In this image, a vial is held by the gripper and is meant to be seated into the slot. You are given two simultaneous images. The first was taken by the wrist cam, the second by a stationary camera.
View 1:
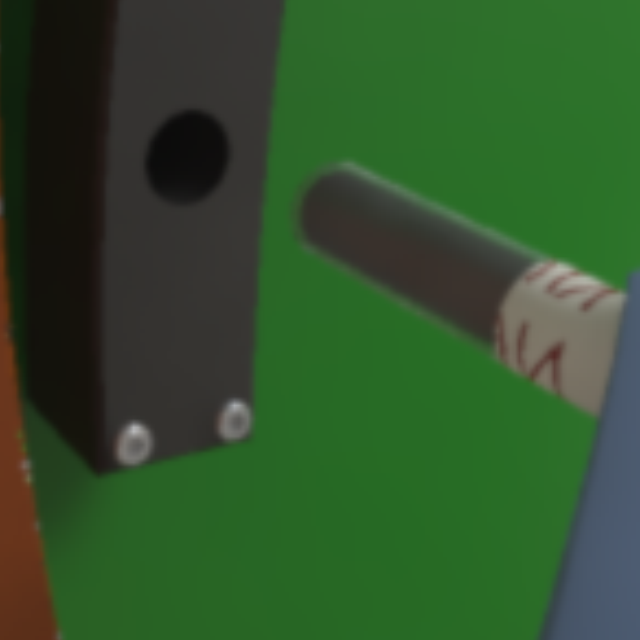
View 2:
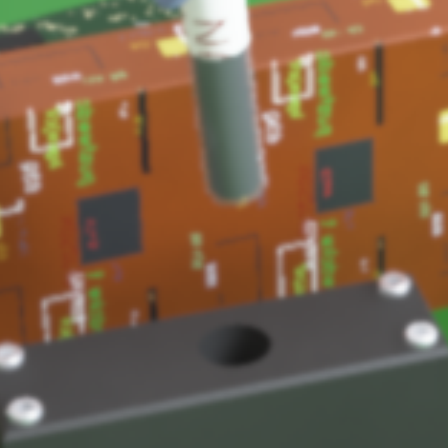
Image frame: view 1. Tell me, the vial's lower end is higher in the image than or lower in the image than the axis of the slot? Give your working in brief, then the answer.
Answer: Tip at (325, 205), slot at (188, 158)
Gap along the axis ≈ 37.9 mm
Pushed straight in, it lands at (189, 149)
Its miss has a component of 8.8 px toward the top of the picture
Scale that way ≈ 6.68 px/mm
Offset = 8.8 / 6.68 = 1.3 mm
Answer: higher
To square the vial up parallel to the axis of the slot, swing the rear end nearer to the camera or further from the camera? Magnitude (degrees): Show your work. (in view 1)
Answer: If it were straight, the vial would be seen about 37° from end-on
It's seen about 42° from end-on
Its rear end leans 42 - 37 = 5° further from the camera, so its tip points nearer to the camera
Answer: nearer, 5°
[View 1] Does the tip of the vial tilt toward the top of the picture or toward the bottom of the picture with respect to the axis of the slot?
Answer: up
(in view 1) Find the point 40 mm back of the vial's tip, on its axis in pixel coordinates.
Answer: (561, 329)
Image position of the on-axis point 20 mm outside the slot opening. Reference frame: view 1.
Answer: (252, 185)
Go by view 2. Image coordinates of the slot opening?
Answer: (235, 345)
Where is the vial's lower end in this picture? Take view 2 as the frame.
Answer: (236, 189)
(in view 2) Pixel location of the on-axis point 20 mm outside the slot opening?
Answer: (232, 264)
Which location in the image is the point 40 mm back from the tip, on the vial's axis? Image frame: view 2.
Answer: (215, 25)
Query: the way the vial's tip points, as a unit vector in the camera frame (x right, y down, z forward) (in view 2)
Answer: [0.03, 0.85, 0.53]
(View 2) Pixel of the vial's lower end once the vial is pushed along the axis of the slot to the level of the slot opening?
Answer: (241, 344)
